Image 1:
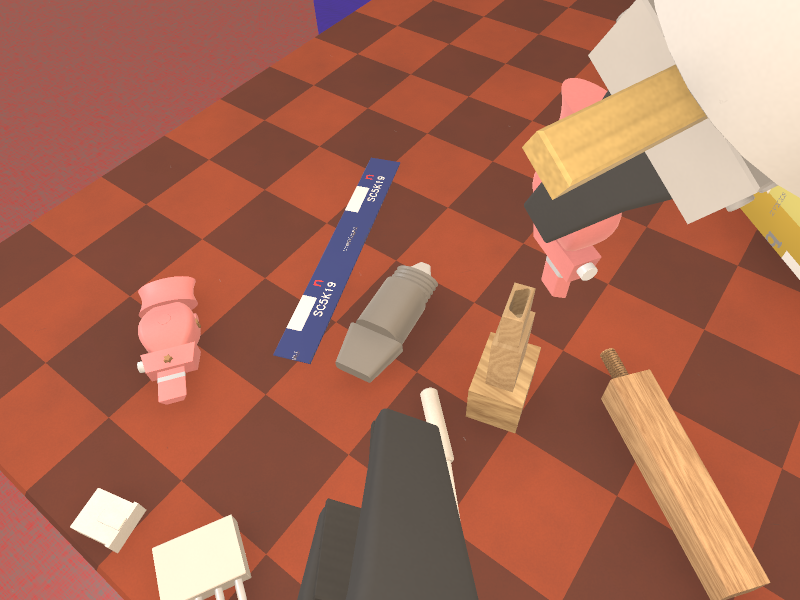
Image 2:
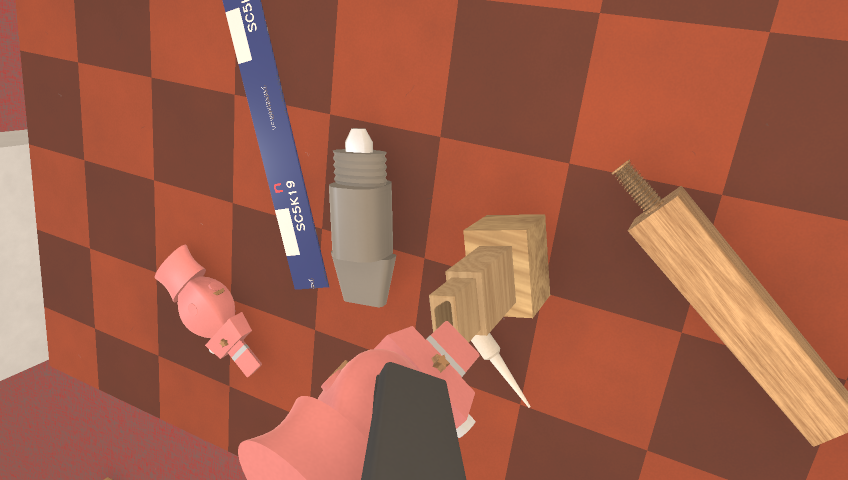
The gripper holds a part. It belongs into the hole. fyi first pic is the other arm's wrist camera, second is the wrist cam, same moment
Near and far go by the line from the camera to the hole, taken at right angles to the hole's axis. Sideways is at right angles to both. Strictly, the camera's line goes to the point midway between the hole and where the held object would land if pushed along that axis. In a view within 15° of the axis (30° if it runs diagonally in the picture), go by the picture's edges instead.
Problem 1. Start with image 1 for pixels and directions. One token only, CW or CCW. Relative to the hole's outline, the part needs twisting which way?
CW
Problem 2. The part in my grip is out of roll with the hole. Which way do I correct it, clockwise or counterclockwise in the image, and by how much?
Clockwise, by 43°.
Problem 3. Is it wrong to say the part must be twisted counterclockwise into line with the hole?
Yes
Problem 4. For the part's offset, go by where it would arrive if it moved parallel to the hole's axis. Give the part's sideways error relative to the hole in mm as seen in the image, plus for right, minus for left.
+10.3 mm
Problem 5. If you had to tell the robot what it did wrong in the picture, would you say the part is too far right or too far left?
I'd say it's too far right.
